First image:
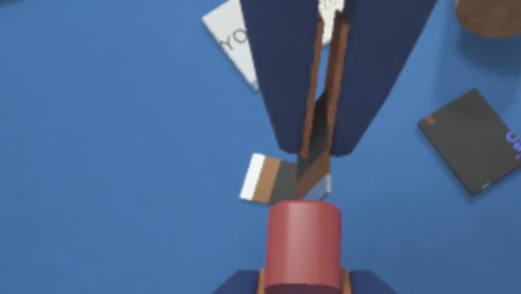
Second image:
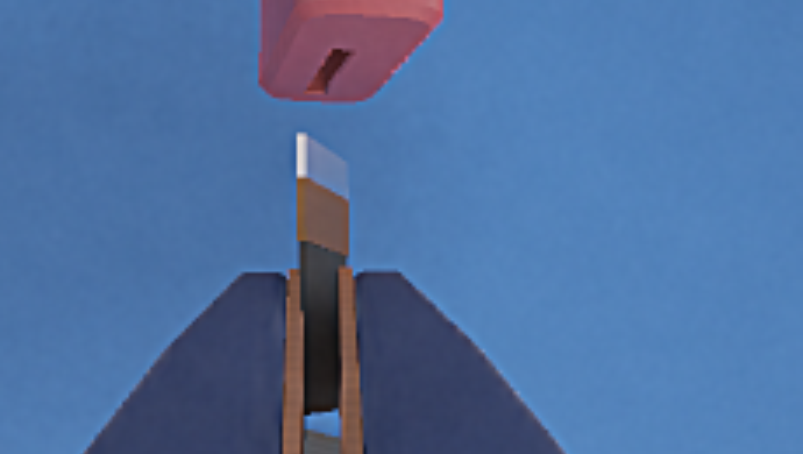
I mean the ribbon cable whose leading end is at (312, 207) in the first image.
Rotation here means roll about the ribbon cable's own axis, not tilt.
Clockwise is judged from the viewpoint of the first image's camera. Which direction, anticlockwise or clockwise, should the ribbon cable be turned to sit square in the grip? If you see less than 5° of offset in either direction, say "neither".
Anticlockwise
